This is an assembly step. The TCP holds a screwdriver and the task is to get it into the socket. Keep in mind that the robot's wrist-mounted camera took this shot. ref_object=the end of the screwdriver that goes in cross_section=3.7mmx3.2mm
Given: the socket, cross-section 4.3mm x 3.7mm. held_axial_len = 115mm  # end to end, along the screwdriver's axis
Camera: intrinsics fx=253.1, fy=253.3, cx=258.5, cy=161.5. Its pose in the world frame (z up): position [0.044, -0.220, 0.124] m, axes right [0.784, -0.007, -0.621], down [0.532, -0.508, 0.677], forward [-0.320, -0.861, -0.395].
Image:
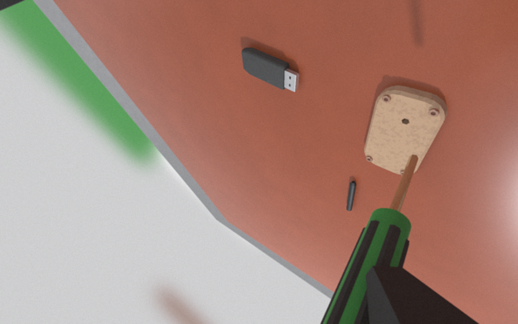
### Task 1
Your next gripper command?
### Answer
Swing the screwdriver's back end 4° left and 13° farther from the camera, pivoting on its tip. Turn it 9° clockwise, as seen from its back end. Move the screwdriver 12 mm left and 6 mm farther from the camera. Then slide it straight in.
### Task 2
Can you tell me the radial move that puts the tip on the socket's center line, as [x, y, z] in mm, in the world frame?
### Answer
[-10.9, -7.3, 0.0]
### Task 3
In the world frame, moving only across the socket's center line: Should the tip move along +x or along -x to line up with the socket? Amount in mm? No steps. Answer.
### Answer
11 mm -x
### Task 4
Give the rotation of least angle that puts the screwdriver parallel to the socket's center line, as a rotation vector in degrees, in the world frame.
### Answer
[14, -3, 0]
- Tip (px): (414, 157)
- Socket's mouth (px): (405, 121)
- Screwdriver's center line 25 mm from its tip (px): (401, 191)
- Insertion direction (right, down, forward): [0.62, -0.68, 0.39]
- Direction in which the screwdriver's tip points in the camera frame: [0.57, -0.56, 0.60]
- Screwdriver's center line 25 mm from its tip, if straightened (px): (391, 197)
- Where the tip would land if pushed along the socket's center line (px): (433, 122)
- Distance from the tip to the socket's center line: 13 mm
